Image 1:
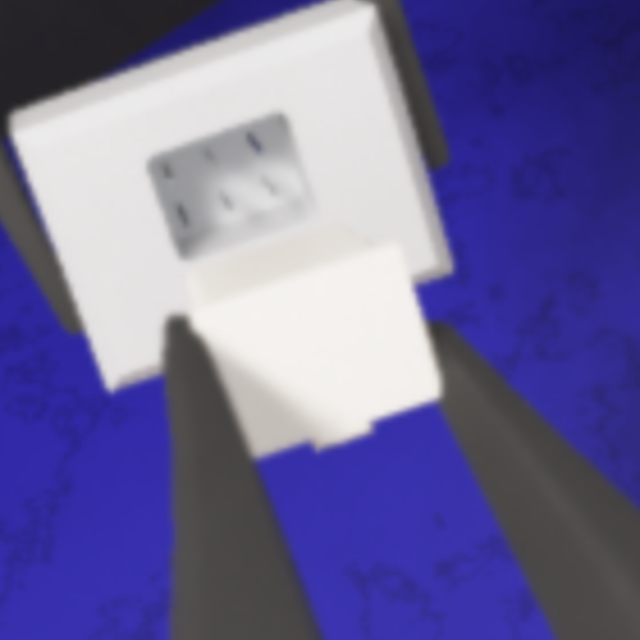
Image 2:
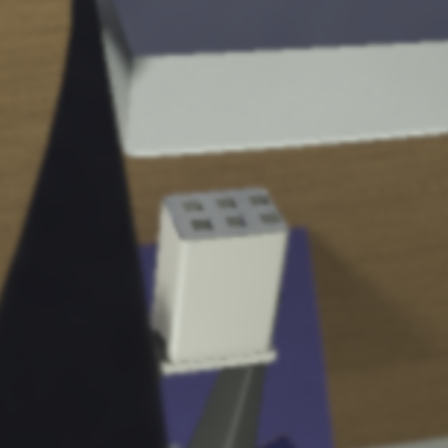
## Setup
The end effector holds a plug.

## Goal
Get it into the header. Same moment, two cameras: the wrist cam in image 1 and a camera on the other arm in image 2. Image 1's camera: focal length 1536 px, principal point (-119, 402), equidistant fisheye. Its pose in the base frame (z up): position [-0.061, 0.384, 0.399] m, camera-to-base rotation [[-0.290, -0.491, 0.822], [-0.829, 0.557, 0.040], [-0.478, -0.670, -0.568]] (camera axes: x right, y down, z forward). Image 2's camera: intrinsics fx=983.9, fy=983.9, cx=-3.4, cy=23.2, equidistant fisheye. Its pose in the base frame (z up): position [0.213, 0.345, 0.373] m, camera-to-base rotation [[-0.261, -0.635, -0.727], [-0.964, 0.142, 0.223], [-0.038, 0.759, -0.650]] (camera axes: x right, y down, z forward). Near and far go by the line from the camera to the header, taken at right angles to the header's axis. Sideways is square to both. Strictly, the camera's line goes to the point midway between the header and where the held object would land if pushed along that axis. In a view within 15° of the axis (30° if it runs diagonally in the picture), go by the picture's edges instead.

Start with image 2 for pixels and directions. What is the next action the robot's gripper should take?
Tilt the plug's back end 3 degrees left and 9 degrees away from the camera, pivoting on its leading end. Move the plug 3.0 mm right and 6.3 mm toward the camera. Then guide it straight in.
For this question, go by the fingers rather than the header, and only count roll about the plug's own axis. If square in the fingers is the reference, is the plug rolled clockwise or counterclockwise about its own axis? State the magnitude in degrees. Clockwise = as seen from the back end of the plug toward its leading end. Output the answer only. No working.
Counterclockwise, 21 degrees
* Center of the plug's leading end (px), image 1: (284, 308)
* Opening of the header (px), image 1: (232, 187)
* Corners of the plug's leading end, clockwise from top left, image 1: (183, 273), (344, 218), (383, 343), (223, 396)
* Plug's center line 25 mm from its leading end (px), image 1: (314, 348)
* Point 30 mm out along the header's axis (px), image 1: (269, 250)
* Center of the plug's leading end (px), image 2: (224, 212)
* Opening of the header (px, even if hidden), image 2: (265, 90)
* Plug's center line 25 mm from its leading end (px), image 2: (210, 328)
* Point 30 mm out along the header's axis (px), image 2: (237, 241)
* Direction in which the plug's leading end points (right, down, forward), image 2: [-0.01, -0.93, -0.36]
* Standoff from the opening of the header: 29.6 mm
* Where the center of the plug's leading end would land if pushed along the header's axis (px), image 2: (249, 65)
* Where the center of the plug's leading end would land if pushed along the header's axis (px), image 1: (246, 238)
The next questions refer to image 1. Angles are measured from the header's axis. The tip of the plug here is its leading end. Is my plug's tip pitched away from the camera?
Yes.
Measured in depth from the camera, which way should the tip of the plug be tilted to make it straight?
Toward the camera
